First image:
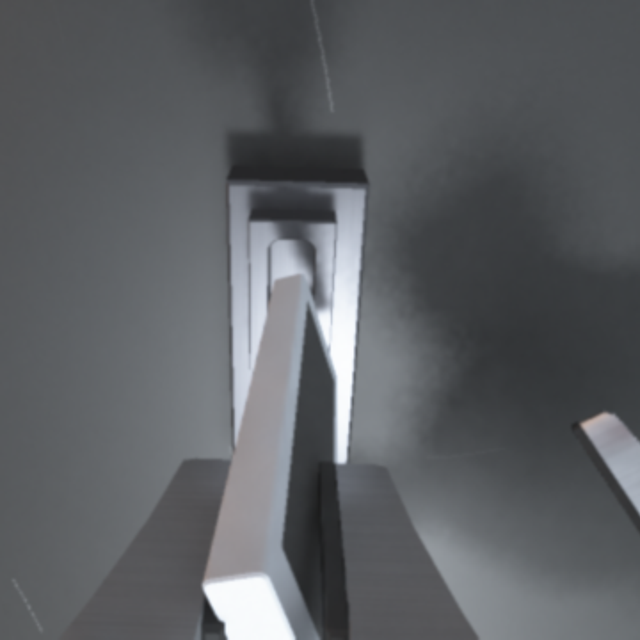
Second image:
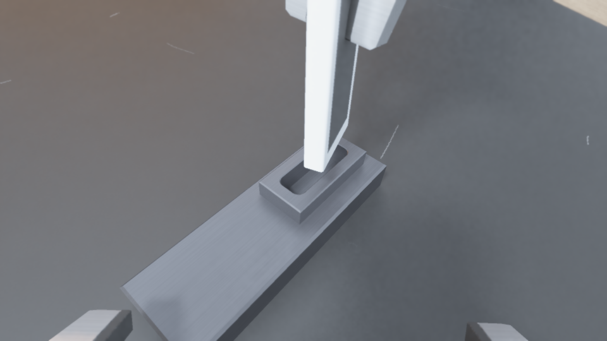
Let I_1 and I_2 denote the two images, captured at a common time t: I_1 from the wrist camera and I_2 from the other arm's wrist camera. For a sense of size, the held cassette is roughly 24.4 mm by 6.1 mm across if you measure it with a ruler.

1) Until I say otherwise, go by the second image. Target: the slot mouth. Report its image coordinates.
(315, 165)
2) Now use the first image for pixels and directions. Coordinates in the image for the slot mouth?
(290, 301)
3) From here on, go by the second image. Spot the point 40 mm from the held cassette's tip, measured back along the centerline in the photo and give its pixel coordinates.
(338, 12)
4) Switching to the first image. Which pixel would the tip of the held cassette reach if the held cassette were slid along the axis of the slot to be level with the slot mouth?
(307, 300)
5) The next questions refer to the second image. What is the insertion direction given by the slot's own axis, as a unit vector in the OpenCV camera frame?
[-0.05, 0.67, 0.74]
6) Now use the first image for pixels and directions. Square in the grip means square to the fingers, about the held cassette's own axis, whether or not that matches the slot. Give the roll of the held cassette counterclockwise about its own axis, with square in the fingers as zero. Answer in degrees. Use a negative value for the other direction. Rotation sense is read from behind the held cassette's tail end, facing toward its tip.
18
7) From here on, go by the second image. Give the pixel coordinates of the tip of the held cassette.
(327, 144)
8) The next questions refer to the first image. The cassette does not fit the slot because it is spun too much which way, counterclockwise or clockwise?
counterclockwise
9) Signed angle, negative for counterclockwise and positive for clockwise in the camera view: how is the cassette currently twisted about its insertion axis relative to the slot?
-18°
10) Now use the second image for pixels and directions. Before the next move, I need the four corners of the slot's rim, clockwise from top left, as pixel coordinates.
(277, 180), (329, 138), (350, 151), (299, 196)
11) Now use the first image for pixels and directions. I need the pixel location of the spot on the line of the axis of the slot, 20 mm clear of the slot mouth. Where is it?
(287, 356)
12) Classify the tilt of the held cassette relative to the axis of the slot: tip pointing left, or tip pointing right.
right
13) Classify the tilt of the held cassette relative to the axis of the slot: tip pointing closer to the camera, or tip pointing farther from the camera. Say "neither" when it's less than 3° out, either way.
neither
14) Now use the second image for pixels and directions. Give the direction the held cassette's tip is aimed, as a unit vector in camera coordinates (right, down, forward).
[-0.01, 0.70, 0.72]
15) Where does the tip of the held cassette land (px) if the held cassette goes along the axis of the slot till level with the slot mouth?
(323, 170)
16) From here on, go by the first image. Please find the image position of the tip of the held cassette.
(306, 330)
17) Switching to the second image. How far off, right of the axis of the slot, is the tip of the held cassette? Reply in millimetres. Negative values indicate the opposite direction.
3.0
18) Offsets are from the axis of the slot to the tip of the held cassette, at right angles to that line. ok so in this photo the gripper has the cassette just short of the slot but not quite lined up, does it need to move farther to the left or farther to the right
farther to the left
